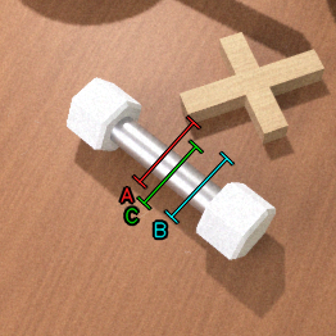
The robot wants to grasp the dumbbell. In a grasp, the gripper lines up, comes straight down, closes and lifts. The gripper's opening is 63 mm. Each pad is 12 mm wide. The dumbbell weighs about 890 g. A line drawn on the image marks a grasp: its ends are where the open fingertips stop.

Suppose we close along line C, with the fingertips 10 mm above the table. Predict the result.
It's held firmly, and lifts cleanly.
